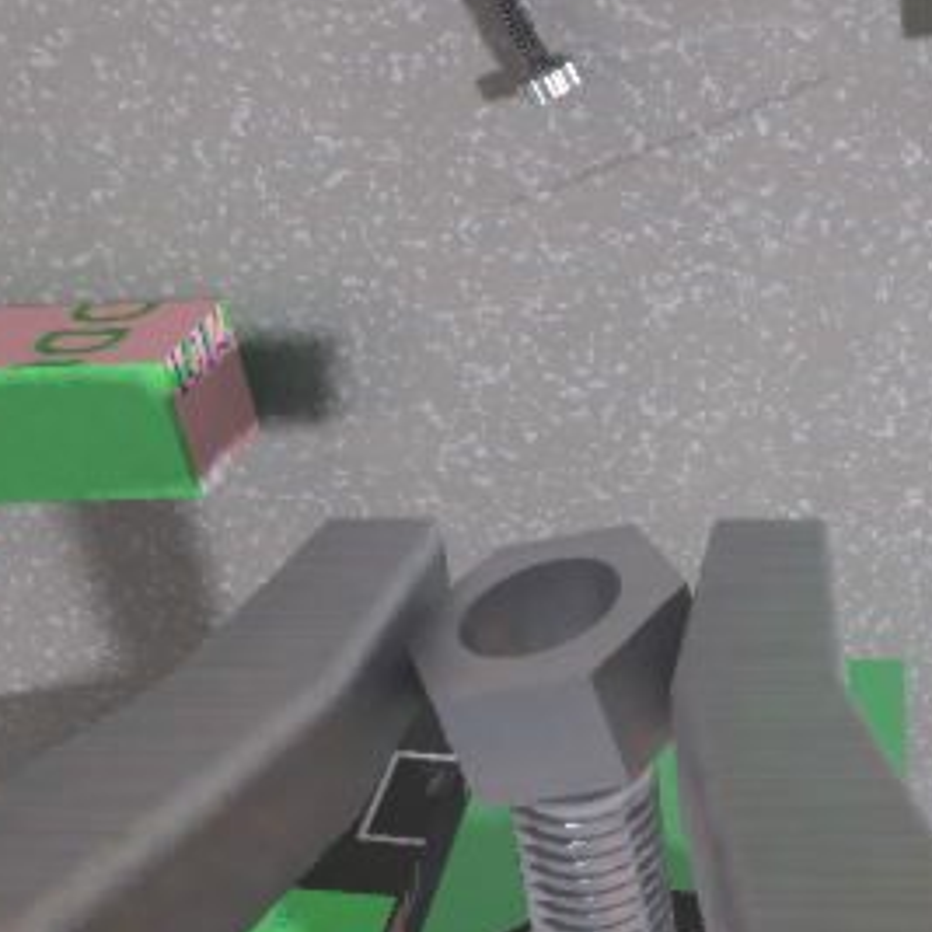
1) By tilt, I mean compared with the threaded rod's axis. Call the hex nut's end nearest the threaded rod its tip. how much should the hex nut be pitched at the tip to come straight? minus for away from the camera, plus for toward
-4°

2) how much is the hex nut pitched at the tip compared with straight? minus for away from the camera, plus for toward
+4°

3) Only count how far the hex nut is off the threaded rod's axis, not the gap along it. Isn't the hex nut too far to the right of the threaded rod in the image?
Yes

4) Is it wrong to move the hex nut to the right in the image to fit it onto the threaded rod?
Yes

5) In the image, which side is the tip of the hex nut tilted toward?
Right
